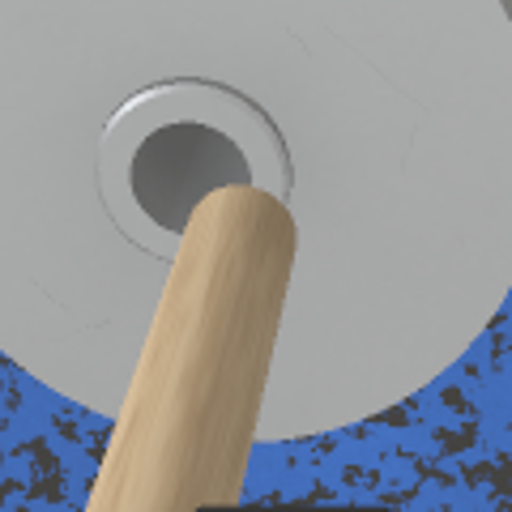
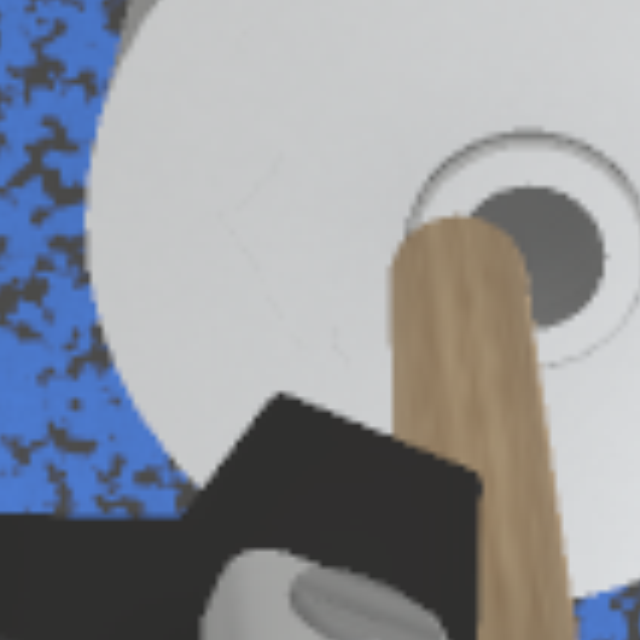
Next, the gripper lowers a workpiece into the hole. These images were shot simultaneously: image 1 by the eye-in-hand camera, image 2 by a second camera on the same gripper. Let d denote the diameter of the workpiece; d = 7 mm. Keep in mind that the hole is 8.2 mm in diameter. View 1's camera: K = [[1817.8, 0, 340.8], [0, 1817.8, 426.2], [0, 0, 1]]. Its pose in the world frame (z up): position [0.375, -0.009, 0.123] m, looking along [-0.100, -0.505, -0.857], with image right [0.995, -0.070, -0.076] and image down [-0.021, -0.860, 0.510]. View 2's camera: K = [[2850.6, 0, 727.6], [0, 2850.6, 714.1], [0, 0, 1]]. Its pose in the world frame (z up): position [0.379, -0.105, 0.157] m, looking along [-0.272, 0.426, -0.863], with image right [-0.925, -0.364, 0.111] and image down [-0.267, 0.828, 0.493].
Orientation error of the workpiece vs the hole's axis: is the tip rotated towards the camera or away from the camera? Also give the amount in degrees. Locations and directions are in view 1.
0°
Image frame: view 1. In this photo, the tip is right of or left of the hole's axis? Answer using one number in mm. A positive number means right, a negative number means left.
4.3
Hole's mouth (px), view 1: (190, 180)
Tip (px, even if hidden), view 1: (244, 230)
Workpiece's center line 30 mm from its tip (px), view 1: (169, 485)
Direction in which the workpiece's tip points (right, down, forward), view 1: [0.08, -0.51, 0.86]
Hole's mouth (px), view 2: (529, 258)
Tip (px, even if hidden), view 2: (457, 274)
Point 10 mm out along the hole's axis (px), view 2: (539, 328)
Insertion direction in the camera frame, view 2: [-0.11, -0.49, 0.86]
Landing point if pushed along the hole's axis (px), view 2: (453, 224)
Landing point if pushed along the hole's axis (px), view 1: (257, 184)
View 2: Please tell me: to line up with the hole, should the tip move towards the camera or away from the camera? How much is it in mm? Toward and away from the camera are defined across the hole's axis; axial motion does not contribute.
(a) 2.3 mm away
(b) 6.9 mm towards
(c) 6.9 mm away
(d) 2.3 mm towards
a
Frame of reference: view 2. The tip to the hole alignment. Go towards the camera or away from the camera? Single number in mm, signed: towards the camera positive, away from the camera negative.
-2.3
